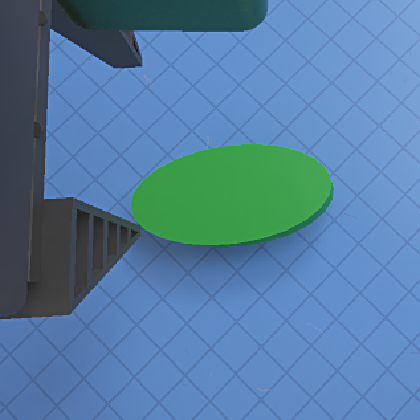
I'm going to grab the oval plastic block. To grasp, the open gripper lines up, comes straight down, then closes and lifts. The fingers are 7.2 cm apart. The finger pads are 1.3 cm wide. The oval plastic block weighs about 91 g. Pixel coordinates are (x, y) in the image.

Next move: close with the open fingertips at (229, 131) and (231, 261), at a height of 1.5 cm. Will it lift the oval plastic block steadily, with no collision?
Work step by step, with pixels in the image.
Way in: clear.
The fingers overlap it by 0.7 cm from their tips.
Width at the pads: 5.2 cm
Once gripped, the pads press on it head-on.
Weight: about 91 g
Center of mass: (236, 197), 0.2 cm horizontally from the middle of where it's gripped
The pads can hold that.
Answer: Yes
